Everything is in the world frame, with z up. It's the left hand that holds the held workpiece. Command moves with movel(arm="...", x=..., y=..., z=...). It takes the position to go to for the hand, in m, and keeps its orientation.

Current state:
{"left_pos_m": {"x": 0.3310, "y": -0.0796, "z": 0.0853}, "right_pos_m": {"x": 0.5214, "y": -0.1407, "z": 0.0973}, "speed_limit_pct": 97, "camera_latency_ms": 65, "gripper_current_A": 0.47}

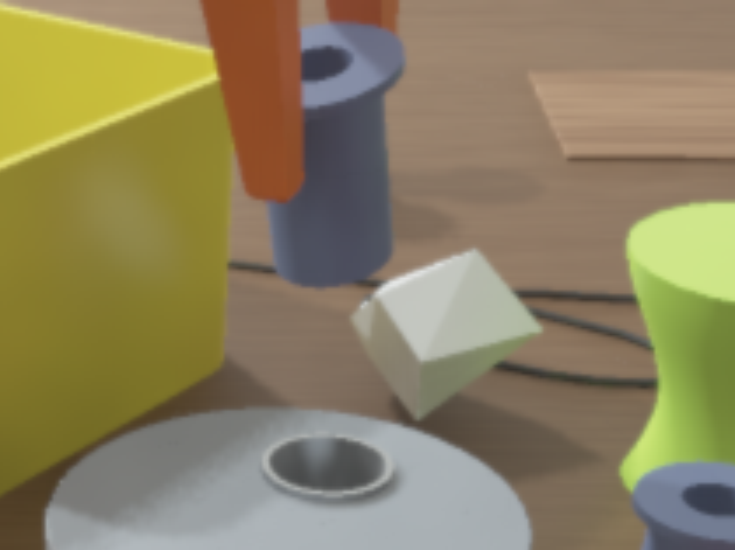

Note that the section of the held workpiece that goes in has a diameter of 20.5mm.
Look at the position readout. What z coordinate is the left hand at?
0.0853 m
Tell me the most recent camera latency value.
65 ms
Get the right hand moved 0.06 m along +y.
movel(arm="right", x=0.5214, y=-0.0807, z=0.0973)
